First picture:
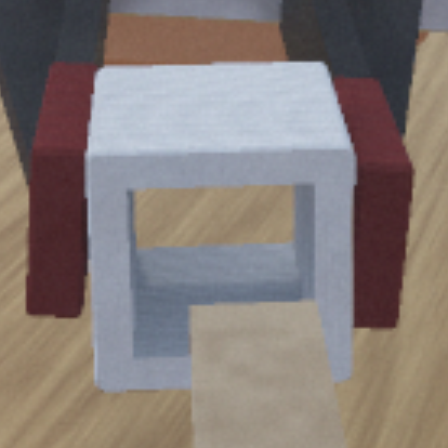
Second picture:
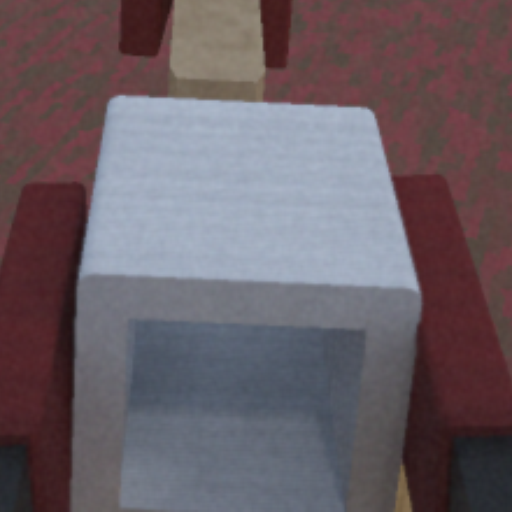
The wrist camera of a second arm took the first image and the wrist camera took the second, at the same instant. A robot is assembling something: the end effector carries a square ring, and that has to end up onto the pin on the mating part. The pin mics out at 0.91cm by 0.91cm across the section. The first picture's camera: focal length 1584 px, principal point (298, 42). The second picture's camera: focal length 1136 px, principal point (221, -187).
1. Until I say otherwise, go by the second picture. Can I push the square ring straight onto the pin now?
Yes. It's lined up and straight, so guide it straight on.

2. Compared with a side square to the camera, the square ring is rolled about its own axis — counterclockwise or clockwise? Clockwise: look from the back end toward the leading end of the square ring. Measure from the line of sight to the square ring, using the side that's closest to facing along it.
clockwise

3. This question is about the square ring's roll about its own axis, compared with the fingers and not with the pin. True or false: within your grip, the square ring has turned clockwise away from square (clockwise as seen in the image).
True

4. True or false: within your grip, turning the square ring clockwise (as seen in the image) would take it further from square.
True

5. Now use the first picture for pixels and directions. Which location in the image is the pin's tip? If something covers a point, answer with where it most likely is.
(253, 354)

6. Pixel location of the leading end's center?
(223, 272)

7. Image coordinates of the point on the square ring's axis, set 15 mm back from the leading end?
(216, 199)

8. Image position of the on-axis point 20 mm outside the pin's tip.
(240, 239)

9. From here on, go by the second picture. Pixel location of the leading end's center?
(233, 215)

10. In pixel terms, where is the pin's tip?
(214, 115)

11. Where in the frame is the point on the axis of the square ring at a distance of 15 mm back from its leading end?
(237, 347)

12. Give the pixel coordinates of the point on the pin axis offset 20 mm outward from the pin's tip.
(214, 252)

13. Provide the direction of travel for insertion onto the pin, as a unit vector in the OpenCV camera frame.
[0.00, -0.28, 0.96]

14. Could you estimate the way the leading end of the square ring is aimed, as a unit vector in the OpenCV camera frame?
[-0.01, -0.28, 0.96]

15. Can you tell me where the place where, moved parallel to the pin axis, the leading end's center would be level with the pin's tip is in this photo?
(231, 119)

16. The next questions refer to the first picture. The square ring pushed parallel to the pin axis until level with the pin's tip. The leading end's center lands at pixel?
(230, 360)
